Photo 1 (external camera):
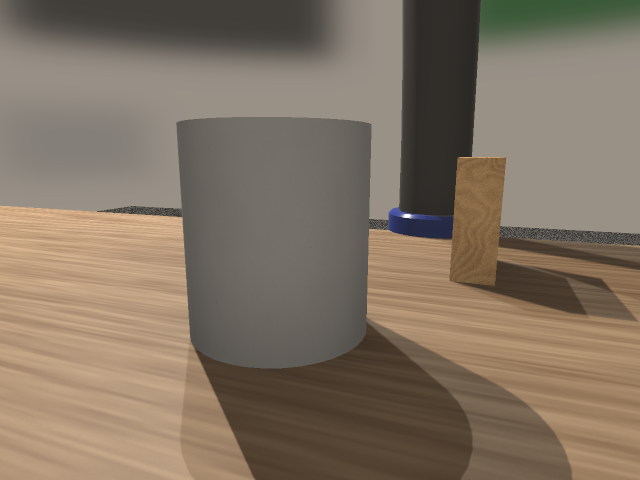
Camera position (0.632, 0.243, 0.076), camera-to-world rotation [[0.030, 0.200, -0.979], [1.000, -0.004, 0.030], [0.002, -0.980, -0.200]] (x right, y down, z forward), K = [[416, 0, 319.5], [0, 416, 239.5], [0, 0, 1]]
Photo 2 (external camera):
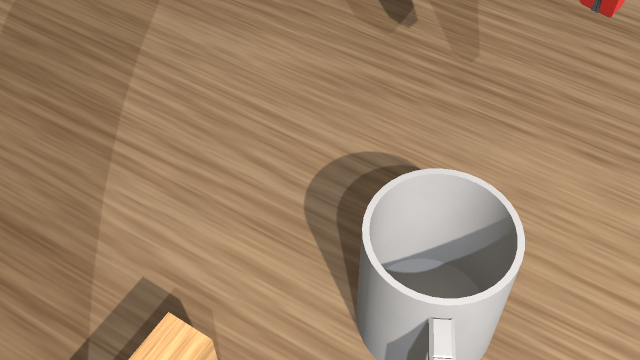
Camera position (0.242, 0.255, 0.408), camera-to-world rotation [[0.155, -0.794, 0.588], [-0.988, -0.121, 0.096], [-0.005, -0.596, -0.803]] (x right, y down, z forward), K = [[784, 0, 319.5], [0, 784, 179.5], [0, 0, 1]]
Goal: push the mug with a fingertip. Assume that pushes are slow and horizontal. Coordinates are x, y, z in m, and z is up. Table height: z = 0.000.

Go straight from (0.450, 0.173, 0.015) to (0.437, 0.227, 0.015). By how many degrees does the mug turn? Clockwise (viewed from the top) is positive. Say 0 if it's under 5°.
33
